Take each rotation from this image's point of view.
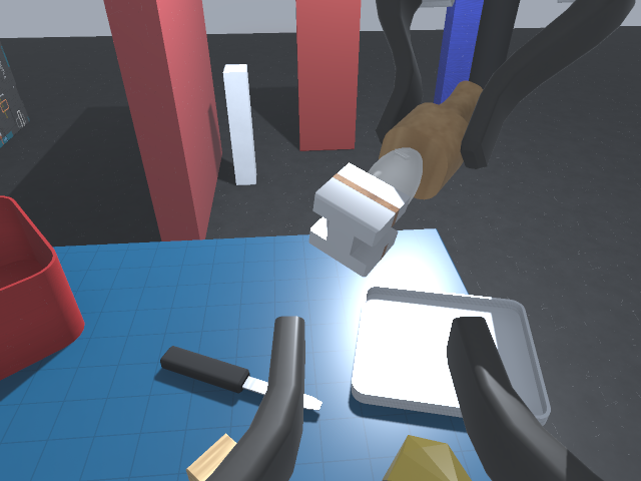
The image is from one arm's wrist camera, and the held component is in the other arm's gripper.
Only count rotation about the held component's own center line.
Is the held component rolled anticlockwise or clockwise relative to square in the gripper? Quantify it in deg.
clockwise, 20.2°
